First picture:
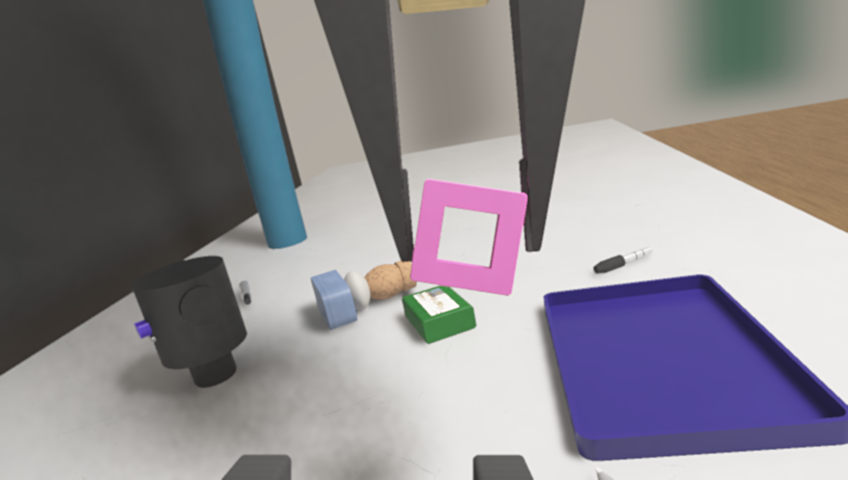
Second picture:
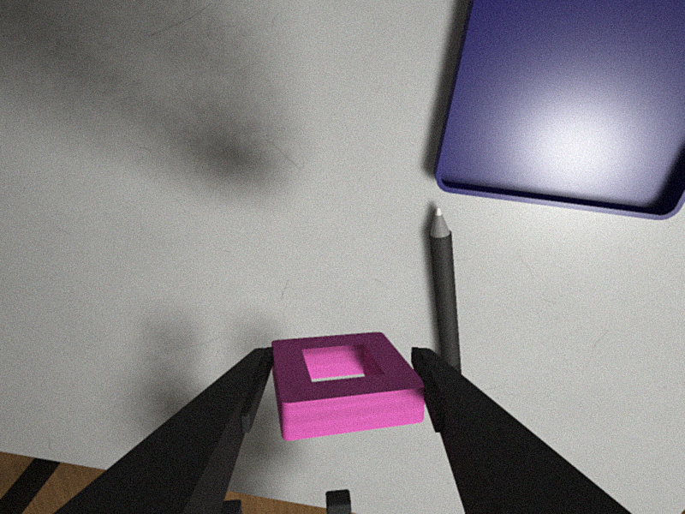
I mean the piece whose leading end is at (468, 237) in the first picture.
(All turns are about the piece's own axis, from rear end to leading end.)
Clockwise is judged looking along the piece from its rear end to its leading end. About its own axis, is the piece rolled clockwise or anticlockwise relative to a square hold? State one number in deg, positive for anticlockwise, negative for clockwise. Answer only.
13

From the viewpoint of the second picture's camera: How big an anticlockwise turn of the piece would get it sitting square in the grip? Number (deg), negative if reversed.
-13
